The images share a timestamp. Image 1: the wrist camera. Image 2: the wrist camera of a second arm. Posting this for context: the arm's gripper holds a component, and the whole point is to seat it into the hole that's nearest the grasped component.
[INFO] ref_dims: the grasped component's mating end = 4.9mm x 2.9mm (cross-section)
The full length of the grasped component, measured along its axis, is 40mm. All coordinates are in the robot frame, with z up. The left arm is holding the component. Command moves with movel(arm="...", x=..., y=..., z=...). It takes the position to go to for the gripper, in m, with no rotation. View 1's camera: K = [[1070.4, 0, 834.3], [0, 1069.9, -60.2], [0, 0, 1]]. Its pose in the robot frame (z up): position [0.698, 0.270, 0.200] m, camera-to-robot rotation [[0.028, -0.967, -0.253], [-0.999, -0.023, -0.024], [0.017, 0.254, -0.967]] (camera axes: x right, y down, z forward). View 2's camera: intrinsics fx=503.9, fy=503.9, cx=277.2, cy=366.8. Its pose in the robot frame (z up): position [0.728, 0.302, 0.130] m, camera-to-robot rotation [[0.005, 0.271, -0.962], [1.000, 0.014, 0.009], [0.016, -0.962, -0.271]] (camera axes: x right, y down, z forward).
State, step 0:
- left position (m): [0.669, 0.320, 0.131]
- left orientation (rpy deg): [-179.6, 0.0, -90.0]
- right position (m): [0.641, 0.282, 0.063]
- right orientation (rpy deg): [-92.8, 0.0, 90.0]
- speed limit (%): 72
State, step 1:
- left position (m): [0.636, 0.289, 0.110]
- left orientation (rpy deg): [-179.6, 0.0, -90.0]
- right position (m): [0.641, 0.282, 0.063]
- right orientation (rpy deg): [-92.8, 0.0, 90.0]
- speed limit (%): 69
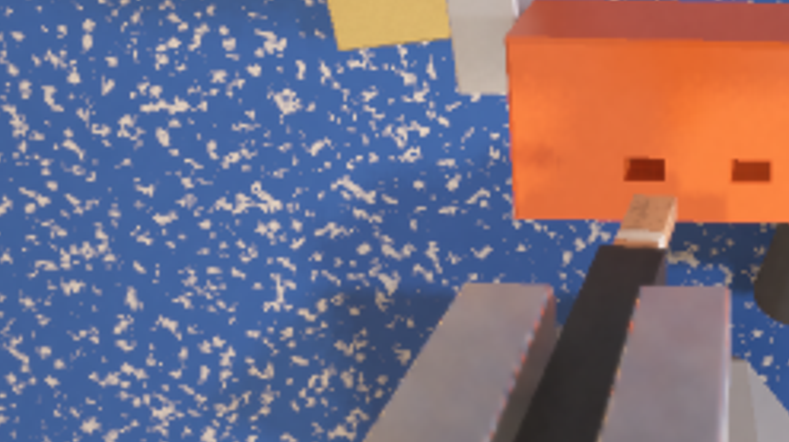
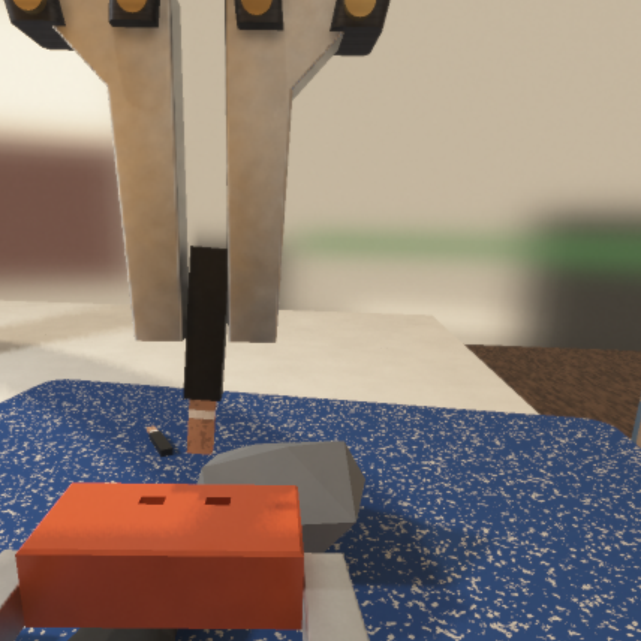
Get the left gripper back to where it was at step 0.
movel(arm="left", x=0.669, y=0.320, z=0.131)
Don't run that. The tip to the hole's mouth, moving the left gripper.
movel(arm="left", x=0.635, y=0.292, z=0.098)
